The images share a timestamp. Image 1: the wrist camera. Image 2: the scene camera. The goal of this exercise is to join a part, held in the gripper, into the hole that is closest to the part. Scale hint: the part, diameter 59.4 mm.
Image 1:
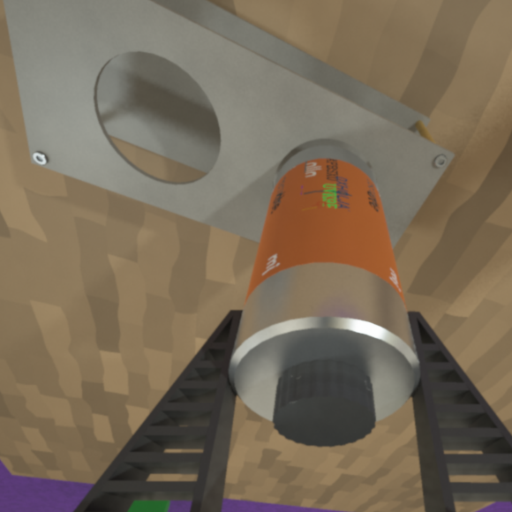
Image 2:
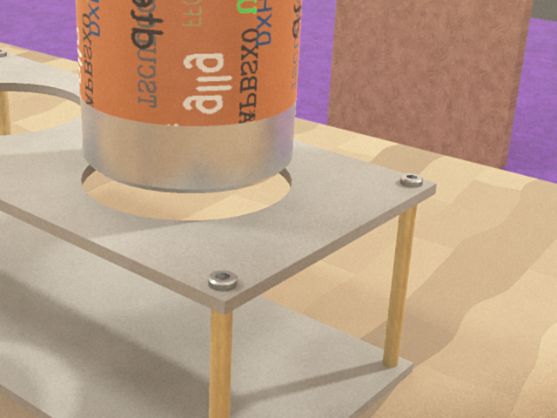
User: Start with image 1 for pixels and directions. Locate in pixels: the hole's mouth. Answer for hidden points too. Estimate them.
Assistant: x=325, y=194
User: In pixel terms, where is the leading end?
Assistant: x=325, y=199
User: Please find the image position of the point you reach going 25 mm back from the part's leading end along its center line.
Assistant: x=325, y=222
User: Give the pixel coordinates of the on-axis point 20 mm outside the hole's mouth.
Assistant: x=324, y=211
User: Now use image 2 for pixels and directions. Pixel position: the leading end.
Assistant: x=189, y=155
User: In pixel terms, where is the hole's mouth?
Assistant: x=187, y=176
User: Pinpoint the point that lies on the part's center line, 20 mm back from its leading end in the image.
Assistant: x=189, y=87
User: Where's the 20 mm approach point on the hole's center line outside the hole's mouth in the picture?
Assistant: x=188, y=110
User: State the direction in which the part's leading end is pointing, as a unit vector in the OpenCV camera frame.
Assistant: [-0.05, 0.91, 0.41]
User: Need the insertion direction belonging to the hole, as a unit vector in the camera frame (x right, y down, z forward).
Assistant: [-0.05, 0.91, 0.41]
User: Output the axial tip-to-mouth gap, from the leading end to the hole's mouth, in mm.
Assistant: 6.6
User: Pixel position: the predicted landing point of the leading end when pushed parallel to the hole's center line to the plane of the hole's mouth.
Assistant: x=188, y=176
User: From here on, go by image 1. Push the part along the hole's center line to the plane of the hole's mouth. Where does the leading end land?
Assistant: x=325, y=194
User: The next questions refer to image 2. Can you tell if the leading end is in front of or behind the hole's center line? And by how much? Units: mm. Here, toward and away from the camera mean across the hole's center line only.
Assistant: 0.1 mm in front
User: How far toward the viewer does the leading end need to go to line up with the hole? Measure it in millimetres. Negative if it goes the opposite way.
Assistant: -0.1
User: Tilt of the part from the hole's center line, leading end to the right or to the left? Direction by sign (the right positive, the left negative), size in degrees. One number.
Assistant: 0
